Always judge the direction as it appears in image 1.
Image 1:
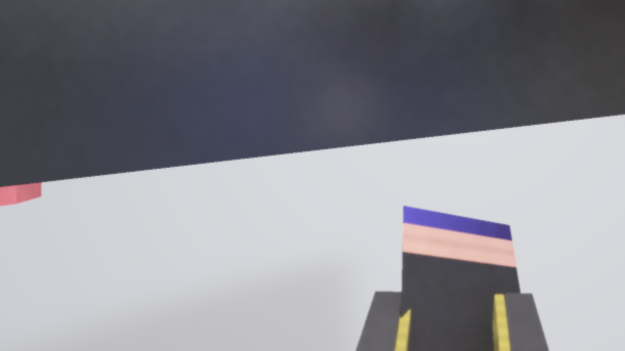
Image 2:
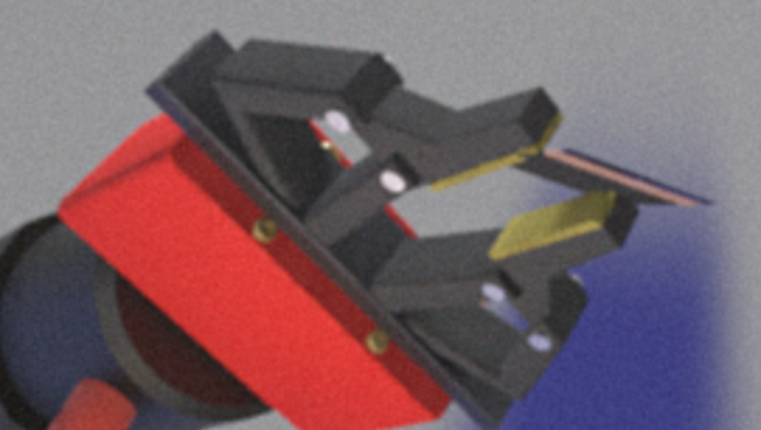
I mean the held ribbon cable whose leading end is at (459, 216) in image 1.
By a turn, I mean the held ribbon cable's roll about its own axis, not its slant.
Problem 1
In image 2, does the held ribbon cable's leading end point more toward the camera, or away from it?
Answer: toward

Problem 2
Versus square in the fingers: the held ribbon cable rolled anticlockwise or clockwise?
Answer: clockwise
